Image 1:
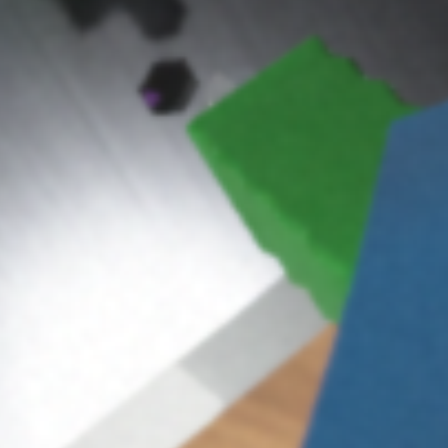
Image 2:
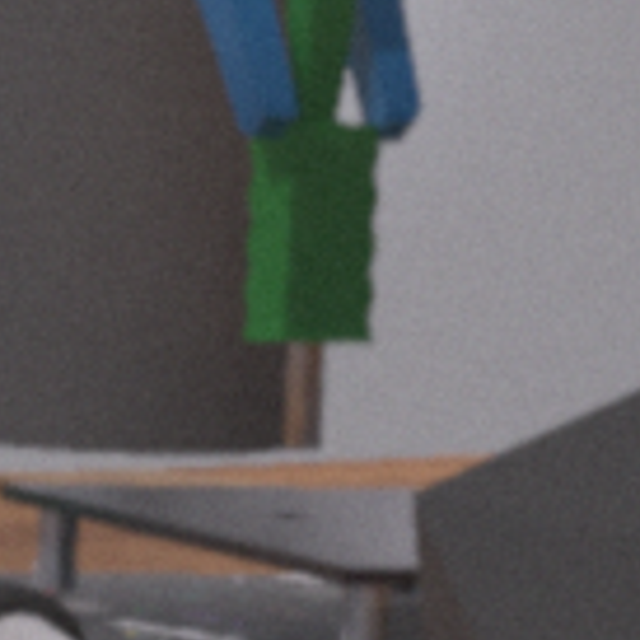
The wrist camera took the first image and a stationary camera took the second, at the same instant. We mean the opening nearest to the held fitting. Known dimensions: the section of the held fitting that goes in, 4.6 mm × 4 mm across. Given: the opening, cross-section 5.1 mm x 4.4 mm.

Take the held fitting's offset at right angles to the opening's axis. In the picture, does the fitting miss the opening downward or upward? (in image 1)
It misses upward in the picture.
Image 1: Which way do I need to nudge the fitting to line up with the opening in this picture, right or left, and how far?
Left, 2 mm
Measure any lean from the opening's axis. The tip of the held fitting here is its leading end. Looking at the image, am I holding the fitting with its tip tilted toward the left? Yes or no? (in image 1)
No
